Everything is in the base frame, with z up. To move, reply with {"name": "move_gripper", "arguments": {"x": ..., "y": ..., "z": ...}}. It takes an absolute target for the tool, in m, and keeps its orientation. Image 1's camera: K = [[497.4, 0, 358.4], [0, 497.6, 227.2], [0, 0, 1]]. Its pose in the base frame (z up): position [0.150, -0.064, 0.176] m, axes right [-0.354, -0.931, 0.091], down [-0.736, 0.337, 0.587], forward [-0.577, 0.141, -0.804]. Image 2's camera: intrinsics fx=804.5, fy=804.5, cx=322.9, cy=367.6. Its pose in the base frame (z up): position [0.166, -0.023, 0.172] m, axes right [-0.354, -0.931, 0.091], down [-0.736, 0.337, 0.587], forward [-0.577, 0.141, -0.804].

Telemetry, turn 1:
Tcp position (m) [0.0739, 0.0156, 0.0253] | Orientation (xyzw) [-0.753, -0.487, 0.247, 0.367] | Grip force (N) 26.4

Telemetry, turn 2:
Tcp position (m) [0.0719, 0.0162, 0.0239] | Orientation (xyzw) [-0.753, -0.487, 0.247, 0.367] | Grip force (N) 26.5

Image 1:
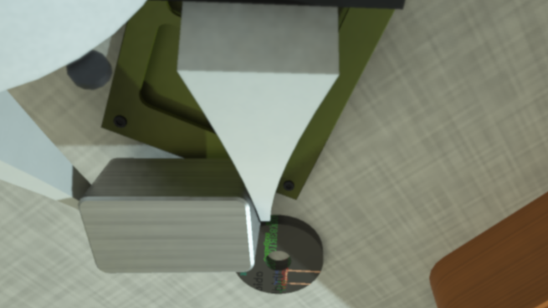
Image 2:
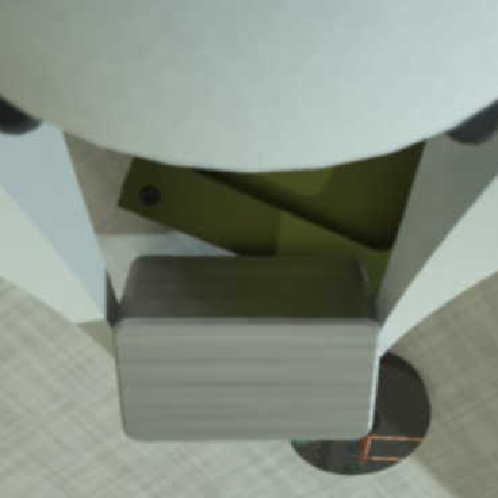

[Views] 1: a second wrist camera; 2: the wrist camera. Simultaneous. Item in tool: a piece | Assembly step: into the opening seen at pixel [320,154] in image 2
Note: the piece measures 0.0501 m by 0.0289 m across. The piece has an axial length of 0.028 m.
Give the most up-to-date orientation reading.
[-0.753, -0.487, 0.247, 0.367]
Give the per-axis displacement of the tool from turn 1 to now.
[-0.0020, 0.0006, -0.0014]
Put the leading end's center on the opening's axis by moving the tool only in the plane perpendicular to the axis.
{"name": "move_gripper", "arguments": {"x": 0.0964, "y": -0.0112, "z": 0.0239}}
